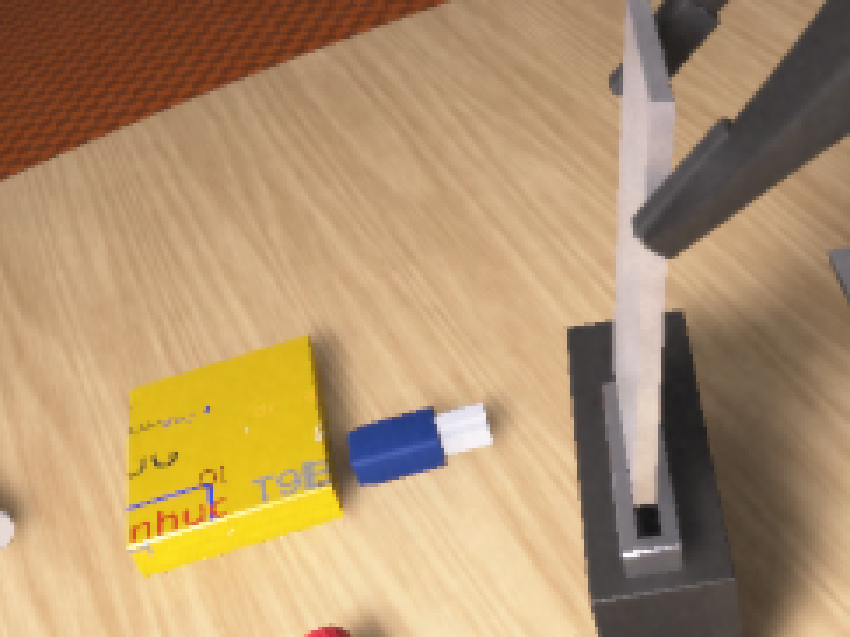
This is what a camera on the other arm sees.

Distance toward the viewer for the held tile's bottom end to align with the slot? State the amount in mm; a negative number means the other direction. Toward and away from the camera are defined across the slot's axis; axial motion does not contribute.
0.0
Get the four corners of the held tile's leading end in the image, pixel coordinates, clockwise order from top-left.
(613,365), (632,365), (655,504), (634,505)
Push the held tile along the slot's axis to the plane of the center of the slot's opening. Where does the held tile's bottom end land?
(638,458)
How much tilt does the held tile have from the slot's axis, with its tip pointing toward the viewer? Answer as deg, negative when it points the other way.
2
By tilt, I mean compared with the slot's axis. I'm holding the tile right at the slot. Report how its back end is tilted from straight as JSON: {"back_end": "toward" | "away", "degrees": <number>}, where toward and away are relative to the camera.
{"back_end": "away", "degrees": 2}
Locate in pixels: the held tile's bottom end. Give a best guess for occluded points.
(632,431)
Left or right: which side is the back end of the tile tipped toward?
Right
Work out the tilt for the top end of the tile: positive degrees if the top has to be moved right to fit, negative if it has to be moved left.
-9°
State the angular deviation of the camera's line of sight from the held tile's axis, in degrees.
50 deg
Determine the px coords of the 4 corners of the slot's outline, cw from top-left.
(618,390), (640,386), (662,534), (637,538)
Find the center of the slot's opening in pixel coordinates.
(638,458)
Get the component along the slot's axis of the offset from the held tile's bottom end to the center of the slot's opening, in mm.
8.8 mm
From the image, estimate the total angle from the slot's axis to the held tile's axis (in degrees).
9 deg
